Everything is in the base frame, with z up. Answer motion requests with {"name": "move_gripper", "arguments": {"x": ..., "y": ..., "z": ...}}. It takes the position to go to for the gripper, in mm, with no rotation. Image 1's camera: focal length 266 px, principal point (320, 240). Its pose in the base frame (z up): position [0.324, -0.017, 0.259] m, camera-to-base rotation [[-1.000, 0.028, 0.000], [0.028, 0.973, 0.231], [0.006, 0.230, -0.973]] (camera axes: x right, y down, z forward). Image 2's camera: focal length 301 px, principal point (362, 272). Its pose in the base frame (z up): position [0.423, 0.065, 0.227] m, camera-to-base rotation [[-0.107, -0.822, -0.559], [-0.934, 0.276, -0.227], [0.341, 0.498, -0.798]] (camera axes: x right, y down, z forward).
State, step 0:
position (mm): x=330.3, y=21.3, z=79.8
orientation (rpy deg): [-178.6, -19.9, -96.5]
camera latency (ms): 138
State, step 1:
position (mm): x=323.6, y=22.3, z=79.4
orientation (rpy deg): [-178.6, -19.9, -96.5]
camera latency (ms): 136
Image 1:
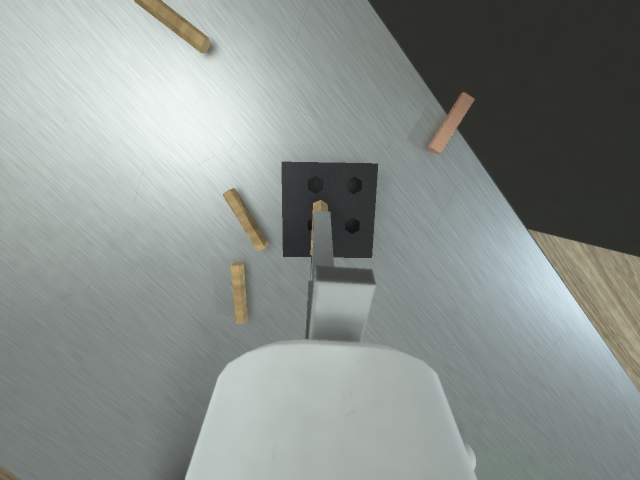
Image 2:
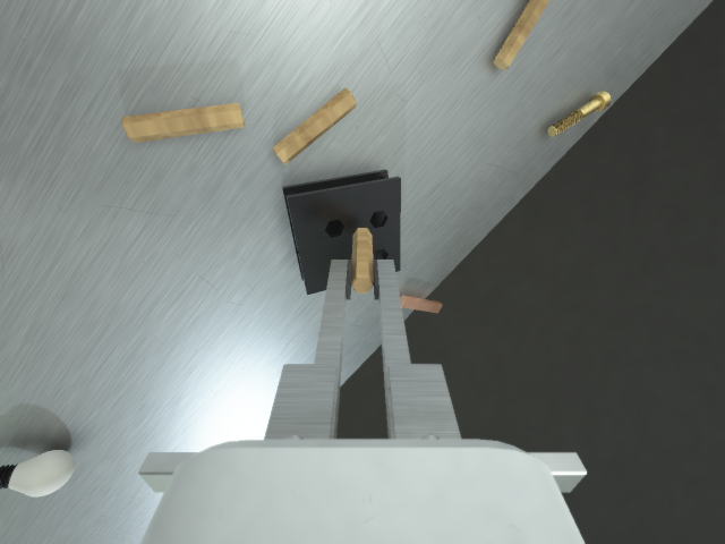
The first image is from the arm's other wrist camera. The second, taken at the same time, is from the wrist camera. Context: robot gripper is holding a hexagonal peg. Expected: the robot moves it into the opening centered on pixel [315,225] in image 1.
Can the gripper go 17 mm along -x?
{"name": "move_gripper", "arguments": {"x": 306.6, "y": 22.3, "z": 79.4}}

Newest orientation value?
[-178.6, -19.9, -96.5]

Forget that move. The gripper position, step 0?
x=330.3, y=21.3, z=79.8

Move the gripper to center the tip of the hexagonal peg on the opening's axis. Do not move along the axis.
{"name": "move_gripper", "arguments": {"x": 328.5, "y": 39.6, "z": 79.4}}
